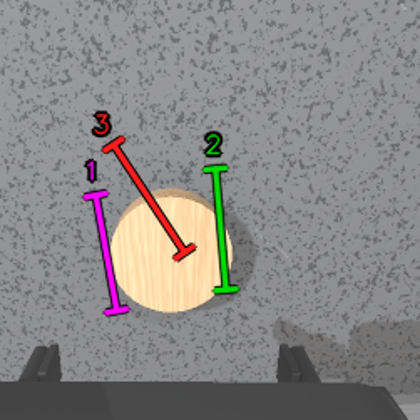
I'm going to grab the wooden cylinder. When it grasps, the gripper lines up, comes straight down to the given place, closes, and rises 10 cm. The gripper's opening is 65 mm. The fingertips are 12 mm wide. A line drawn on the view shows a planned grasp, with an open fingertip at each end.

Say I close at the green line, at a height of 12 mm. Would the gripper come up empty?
Yes.
